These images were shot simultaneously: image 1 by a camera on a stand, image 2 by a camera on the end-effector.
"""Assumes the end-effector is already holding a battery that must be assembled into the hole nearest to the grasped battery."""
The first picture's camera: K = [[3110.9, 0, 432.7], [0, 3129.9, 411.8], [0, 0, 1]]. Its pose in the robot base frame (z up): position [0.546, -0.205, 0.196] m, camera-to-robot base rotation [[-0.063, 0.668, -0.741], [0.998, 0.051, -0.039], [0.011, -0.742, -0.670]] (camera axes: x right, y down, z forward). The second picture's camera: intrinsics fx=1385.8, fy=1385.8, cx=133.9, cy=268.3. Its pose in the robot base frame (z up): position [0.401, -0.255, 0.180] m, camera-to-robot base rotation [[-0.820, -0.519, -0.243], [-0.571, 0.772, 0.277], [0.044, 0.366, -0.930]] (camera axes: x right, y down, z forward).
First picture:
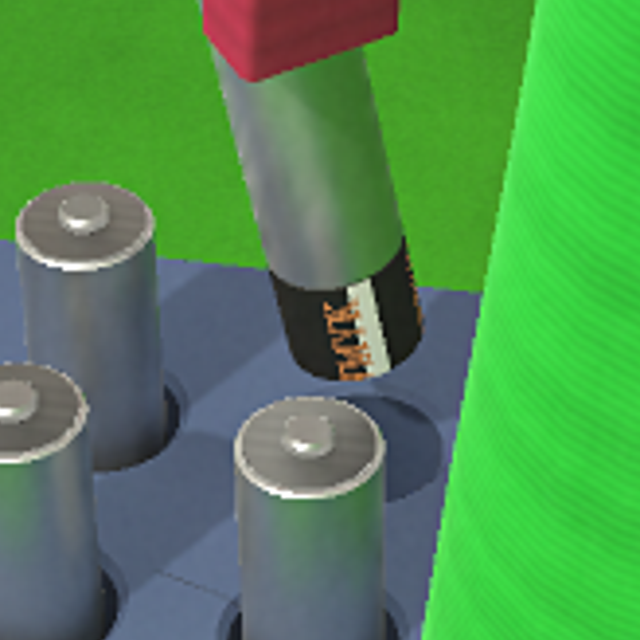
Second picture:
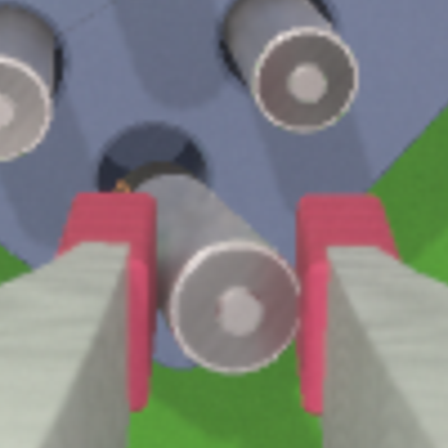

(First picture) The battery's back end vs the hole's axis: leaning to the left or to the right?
Left
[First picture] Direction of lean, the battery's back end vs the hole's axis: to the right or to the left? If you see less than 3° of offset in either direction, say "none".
Left
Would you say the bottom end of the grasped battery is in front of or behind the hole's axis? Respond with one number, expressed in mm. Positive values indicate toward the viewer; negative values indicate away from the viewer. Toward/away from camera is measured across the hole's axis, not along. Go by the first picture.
0.2
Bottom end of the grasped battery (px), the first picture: (357, 338)
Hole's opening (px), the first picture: (362, 441)
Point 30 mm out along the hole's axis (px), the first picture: (361, 135)
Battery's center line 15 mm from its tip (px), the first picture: (320, 186)
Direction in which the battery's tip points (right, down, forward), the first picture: [0.16, 0.72, 0.67]
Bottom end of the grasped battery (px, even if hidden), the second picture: (158, 209)
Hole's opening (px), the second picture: (153, 182)
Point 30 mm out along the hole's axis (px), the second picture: (170, 280)
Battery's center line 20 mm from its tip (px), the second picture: (188, 246)
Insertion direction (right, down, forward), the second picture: [-0.04, -0.37, 0.93]
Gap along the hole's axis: 10.9 mm
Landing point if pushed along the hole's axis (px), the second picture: (153, 178)
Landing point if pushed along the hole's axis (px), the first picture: (358, 443)
